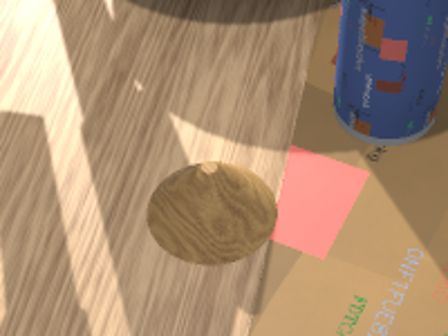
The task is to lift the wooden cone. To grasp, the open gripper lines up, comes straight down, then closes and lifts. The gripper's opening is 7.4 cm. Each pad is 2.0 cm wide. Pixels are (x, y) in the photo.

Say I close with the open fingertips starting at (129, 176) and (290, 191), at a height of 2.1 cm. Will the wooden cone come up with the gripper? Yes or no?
No
